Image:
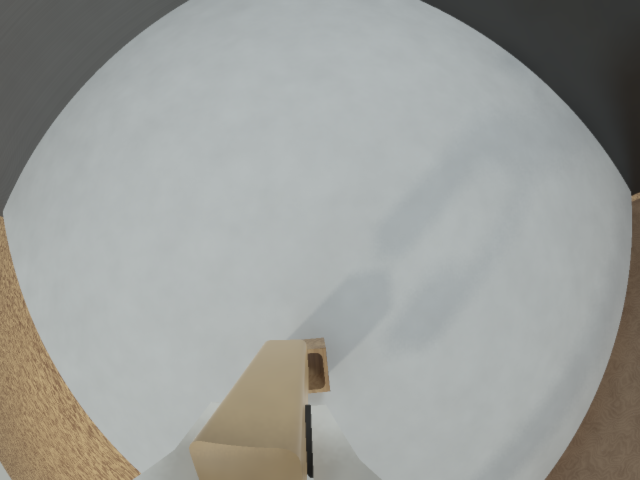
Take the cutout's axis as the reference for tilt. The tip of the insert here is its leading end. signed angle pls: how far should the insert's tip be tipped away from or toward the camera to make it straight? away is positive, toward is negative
+3°
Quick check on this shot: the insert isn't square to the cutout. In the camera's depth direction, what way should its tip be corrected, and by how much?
Away from the camera, 3°
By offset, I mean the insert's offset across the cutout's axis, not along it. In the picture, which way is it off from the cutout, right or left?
left
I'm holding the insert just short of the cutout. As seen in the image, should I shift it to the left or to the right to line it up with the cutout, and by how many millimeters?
To the right, 14 mm
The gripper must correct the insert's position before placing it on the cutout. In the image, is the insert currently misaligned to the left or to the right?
To the left
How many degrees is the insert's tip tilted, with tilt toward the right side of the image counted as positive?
-2°
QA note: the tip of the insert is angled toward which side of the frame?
Left
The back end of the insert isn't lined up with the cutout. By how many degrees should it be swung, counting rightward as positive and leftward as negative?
-2°
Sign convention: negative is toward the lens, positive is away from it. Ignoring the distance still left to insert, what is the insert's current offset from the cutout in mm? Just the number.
-11
